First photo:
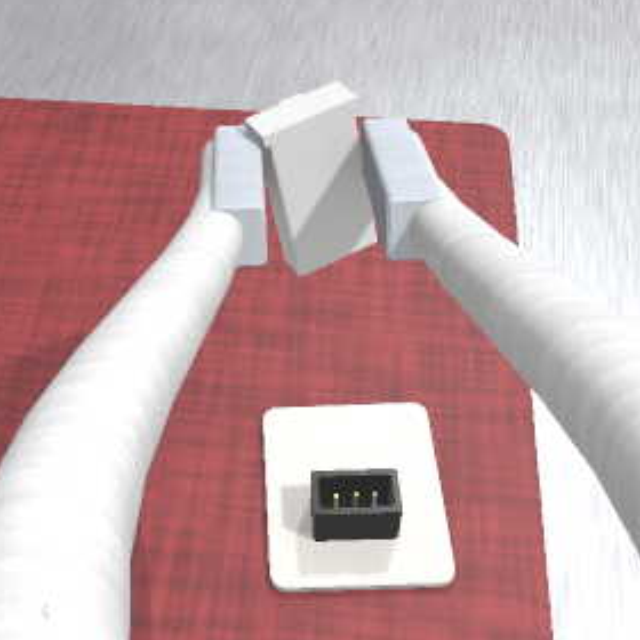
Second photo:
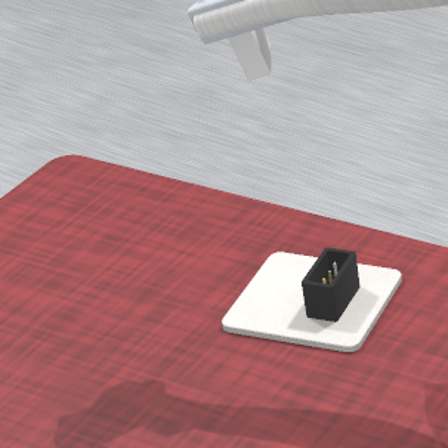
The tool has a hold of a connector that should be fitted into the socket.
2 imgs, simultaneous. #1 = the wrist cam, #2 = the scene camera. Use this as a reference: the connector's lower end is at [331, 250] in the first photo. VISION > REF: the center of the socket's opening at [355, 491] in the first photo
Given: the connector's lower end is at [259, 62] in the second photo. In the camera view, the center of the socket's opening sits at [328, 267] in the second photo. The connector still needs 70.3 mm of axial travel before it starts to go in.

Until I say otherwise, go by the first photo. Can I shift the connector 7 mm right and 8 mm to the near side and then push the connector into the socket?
Not yet. Swing the connector's back end 11.2 degrees right and 10.3 degrees to the near side, pivoting on its bottom. Twist it 24.0 degrees clockwise, as seen from its back end. Then make that move, and push it straight in.
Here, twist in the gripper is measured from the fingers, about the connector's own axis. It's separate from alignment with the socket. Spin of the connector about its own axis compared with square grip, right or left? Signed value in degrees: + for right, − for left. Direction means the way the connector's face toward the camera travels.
+23.0
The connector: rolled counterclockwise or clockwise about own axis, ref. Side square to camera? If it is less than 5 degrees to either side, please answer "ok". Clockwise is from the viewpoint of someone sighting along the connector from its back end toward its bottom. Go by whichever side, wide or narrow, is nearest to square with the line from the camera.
counterclockwise
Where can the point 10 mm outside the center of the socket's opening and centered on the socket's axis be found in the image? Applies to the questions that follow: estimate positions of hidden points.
[357, 468]
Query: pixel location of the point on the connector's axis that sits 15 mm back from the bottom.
[316, 181]
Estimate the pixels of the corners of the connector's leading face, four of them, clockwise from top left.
[283, 258], [360, 224], [379, 242], [300, 278]
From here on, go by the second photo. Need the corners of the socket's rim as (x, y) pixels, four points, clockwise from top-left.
[327, 250], [350, 253], [329, 284], [306, 280]
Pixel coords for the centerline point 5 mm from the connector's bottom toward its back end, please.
[252, 47]
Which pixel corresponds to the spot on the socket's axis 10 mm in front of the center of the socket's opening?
[325, 239]
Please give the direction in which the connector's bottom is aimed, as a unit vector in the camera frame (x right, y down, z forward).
[0.29, 0.68, 0.67]
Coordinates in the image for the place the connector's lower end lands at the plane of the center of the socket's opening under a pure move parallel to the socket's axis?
[292, 274]
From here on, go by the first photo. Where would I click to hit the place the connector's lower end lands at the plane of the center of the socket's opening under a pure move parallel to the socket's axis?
[324, 454]
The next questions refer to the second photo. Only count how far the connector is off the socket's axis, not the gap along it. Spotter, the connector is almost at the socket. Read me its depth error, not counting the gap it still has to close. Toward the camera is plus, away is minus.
+1 mm
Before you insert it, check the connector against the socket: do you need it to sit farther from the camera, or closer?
Farther
